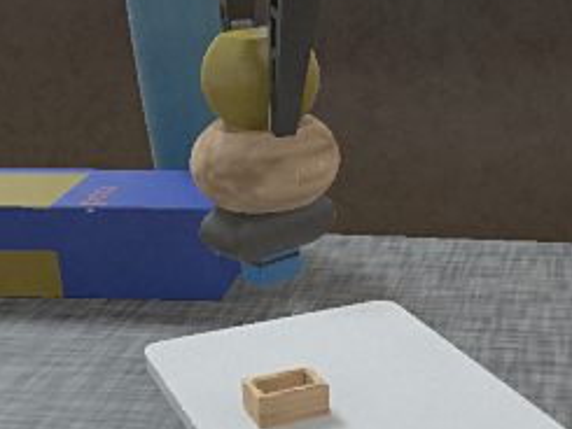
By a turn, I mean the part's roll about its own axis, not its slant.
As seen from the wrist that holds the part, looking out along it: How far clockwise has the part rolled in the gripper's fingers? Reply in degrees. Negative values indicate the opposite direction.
-19.6
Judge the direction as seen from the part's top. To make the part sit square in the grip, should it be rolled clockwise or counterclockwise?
Clockwise
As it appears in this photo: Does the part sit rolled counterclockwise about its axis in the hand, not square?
Yes
